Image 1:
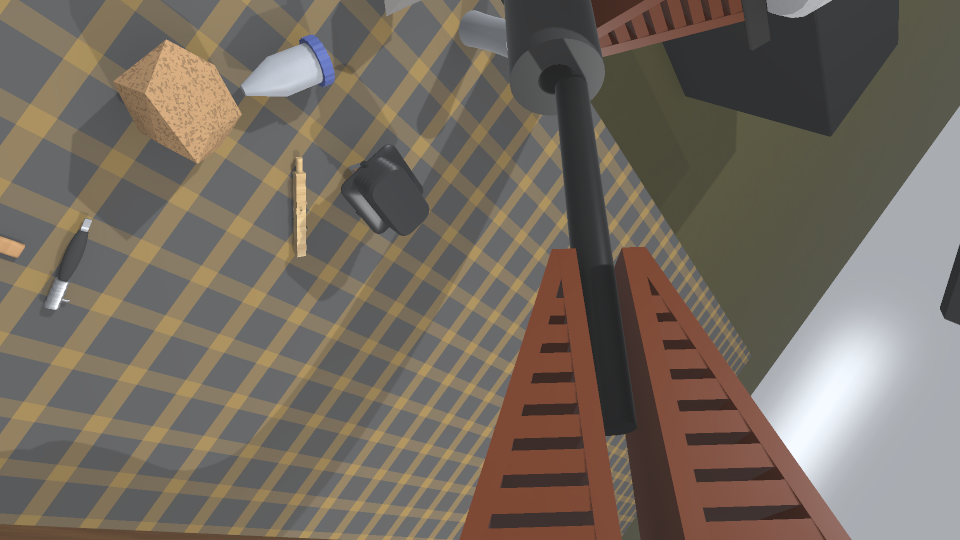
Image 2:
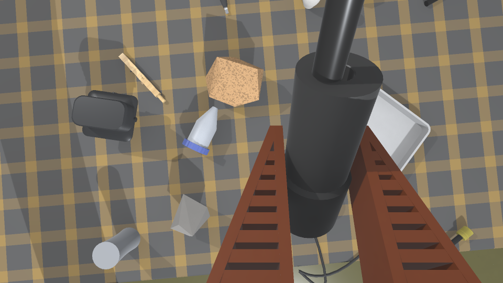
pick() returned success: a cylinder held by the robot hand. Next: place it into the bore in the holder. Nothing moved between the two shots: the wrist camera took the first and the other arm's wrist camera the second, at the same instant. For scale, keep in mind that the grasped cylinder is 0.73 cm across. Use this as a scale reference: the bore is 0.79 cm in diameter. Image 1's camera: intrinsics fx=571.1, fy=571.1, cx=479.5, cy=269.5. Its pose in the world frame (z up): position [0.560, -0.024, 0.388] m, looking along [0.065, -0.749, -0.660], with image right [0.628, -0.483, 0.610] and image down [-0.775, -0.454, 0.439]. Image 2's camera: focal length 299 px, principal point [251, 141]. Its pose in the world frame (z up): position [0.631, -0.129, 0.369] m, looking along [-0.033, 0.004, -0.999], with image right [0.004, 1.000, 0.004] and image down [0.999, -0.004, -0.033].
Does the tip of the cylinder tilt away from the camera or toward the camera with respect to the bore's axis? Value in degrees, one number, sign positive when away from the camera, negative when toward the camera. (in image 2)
-1.3

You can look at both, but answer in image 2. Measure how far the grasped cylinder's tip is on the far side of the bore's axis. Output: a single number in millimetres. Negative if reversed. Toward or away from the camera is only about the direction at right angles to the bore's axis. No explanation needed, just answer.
-3

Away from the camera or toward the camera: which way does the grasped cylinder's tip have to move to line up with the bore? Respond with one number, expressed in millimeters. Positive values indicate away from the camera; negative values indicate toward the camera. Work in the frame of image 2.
3

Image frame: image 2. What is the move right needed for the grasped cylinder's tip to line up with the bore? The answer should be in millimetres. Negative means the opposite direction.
2

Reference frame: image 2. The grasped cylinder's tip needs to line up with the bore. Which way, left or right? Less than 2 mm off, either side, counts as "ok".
right
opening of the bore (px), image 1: [557, 79]
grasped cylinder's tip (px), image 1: [571, 87]
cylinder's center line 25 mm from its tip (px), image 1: [581, 171]
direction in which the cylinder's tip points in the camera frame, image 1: [0.01, -0.84, 0.55]
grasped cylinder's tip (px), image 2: [327, 74]
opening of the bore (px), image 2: [338, 71]
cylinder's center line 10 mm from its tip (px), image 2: [336, 33]
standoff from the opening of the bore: 1 mm
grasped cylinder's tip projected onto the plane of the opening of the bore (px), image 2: [326, 76]
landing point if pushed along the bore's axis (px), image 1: [571, 86]

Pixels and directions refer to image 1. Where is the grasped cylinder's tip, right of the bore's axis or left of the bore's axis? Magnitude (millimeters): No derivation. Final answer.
right, 3 mm

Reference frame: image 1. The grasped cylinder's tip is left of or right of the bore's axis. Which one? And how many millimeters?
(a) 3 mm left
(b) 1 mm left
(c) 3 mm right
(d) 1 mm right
c

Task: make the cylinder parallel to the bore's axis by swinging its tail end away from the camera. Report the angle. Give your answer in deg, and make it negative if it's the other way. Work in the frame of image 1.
1.5
